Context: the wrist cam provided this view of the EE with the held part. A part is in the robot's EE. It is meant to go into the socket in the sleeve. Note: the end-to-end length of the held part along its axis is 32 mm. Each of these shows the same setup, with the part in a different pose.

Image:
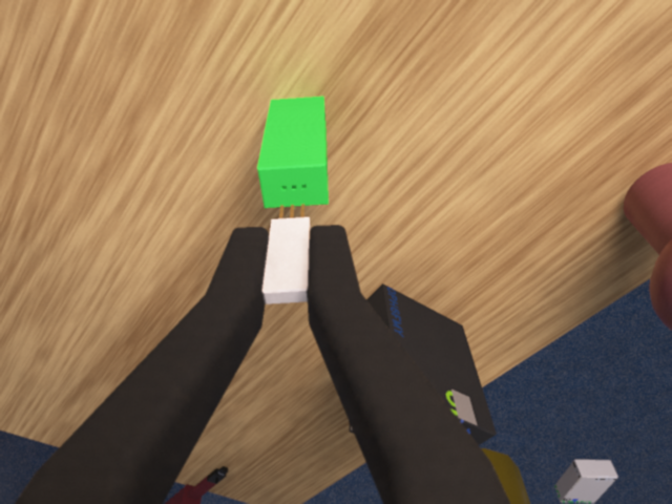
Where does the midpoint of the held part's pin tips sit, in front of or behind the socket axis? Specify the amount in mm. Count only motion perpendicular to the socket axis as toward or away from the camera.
0 mm
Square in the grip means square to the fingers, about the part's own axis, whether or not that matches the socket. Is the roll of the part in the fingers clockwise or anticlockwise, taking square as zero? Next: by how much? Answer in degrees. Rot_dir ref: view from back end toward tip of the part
2° anticlockwise
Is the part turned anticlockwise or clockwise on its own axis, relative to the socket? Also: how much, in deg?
0°
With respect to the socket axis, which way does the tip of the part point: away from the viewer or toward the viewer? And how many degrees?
0°
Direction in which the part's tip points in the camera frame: [-0.02, -0.63, 0.78]

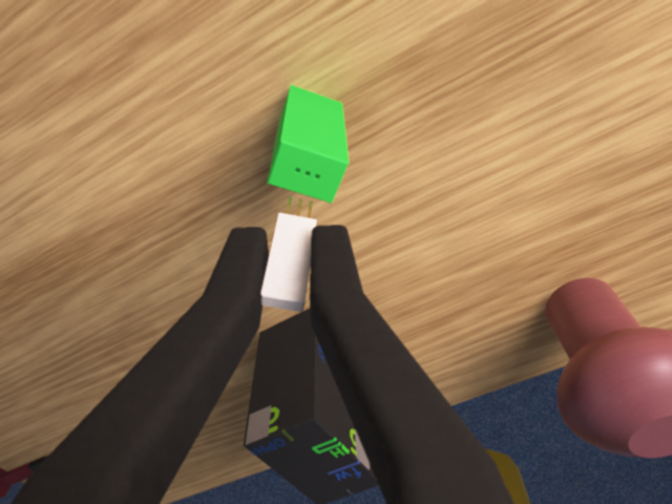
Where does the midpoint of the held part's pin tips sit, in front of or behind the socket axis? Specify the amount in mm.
4 mm behind
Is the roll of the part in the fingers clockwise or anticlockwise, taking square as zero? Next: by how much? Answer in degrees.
11° clockwise
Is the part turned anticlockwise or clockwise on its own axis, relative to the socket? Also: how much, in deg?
9° anticlockwise
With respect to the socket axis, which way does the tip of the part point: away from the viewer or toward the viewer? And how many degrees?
11° toward
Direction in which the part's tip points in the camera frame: [0.07, -0.71, 0.70]

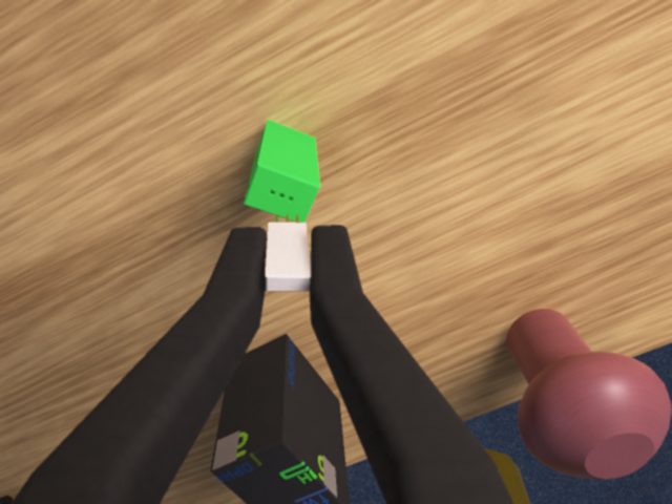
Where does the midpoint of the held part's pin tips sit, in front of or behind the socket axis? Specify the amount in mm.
1 mm behind
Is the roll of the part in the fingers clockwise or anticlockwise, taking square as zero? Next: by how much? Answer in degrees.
4° clockwise
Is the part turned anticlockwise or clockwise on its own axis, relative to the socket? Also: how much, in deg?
19° anticlockwise
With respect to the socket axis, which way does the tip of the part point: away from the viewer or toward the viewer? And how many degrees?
1° away
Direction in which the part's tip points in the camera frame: [-0.09, -0.47, 0.88]

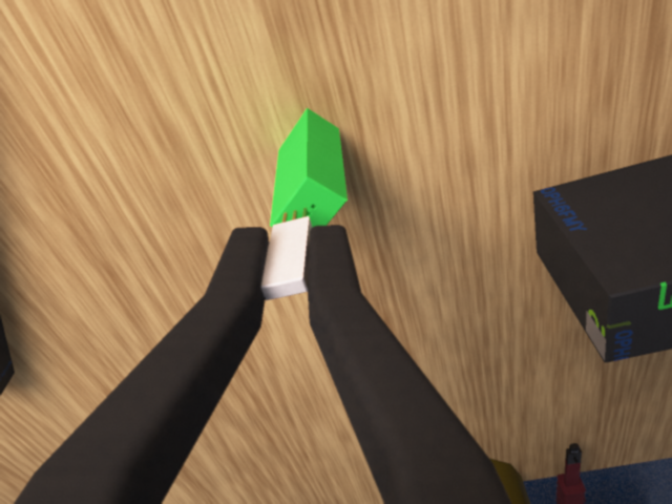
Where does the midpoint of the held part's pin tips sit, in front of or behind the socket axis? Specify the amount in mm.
2 mm in front
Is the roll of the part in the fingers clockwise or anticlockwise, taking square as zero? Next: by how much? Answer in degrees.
15° anticlockwise
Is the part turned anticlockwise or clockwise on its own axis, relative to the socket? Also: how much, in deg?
40° clockwise
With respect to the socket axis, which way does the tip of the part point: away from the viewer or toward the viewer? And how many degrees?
4° away
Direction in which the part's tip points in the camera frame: [0.01, -0.54, 0.84]

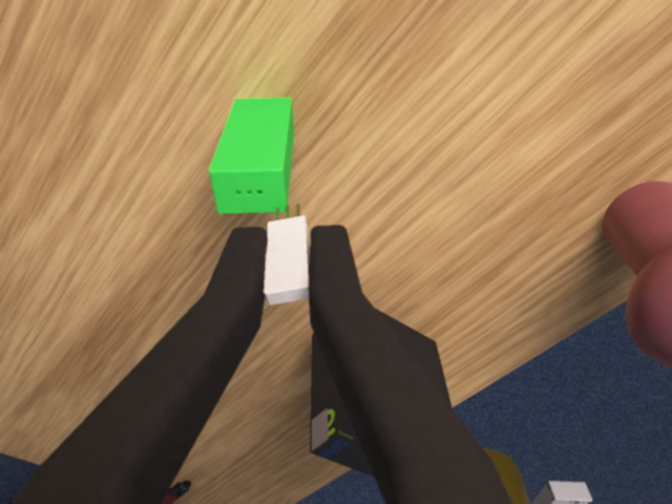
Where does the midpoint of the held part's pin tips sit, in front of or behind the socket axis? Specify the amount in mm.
2 mm behind
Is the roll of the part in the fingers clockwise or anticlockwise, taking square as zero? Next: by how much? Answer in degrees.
9° anticlockwise
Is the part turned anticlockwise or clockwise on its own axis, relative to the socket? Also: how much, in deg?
9° anticlockwise
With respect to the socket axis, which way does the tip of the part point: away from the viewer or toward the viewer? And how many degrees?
1° away
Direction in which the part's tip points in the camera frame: [-0.07, -0.61, 0.79]
